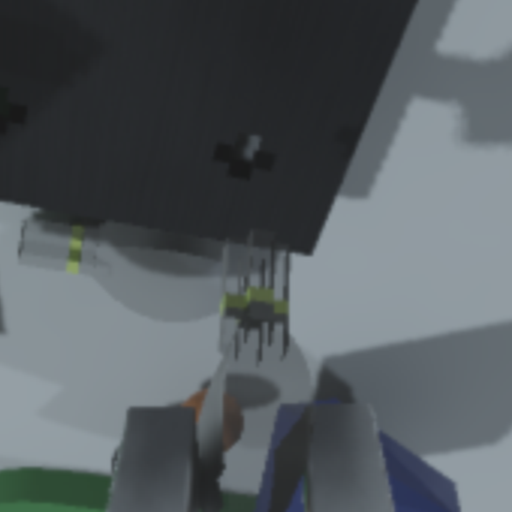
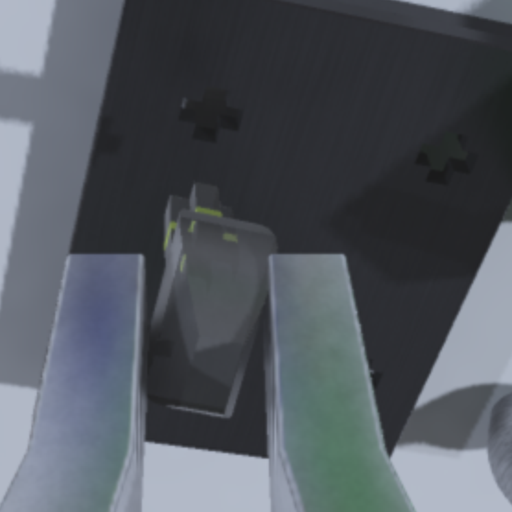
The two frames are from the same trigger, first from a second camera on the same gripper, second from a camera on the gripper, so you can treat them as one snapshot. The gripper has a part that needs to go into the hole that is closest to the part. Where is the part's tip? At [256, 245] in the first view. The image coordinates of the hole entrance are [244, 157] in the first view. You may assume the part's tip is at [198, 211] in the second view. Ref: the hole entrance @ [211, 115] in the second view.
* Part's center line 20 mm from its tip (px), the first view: [252, 366]
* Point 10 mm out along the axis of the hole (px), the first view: [241, 201]
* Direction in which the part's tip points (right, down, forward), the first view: [0.03, -0.92, 0.40]
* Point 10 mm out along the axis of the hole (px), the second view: [214, 147]
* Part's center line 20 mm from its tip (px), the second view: [203, 272]
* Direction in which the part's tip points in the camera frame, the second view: [-0.04, -0.41, 0.91]
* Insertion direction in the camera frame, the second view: [-0.04, -0.58, 0.81]
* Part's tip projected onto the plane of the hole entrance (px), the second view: [193, 133]
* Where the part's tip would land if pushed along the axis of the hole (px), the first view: [261, 142]
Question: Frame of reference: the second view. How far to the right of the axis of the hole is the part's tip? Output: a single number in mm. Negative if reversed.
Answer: -3
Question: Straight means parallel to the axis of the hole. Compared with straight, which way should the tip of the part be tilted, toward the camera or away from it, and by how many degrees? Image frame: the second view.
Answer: Toward the camera, 11°
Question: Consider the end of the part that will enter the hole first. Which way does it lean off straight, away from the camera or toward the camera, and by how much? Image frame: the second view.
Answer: Away from the camera, 11°
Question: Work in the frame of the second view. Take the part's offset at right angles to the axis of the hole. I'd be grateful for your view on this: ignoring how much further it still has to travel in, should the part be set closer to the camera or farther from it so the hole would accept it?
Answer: closer
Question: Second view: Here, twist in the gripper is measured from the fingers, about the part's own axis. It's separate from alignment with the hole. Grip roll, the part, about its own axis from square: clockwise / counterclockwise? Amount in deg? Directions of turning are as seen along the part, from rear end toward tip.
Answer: 14° clockwise
